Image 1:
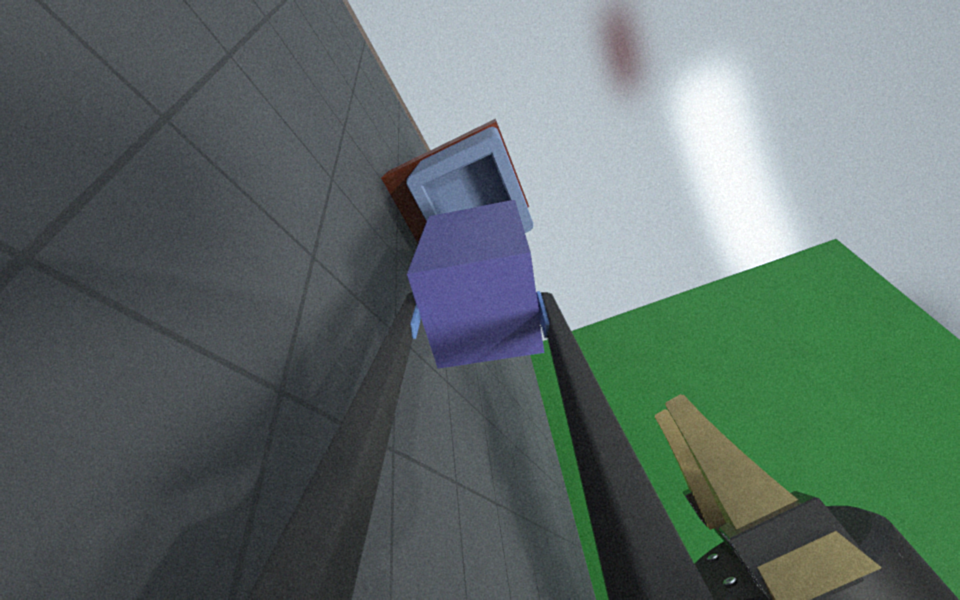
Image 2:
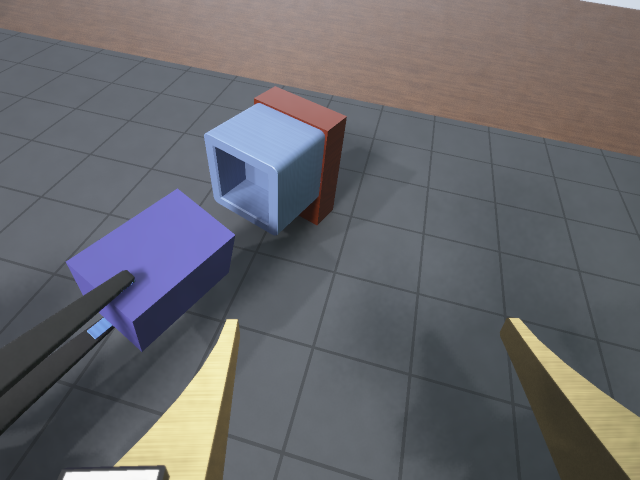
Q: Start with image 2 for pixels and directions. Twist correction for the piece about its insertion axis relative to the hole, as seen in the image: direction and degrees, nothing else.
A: counterclockwise 13.2°

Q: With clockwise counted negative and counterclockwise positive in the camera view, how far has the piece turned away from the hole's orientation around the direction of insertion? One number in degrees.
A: -13.2°

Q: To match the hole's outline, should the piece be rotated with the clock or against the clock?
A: against

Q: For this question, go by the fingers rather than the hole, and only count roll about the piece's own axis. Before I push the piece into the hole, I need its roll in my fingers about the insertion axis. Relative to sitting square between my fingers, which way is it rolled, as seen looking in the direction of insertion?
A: Counterclockwise

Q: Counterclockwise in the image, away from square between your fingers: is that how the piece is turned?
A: Yes

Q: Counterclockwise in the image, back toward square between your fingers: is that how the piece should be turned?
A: No

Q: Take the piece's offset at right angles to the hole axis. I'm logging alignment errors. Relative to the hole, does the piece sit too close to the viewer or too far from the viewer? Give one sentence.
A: It sits too close to the viewer.

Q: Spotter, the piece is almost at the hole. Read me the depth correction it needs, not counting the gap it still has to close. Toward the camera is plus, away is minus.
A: -6.3 mm

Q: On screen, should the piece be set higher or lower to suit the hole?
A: higher
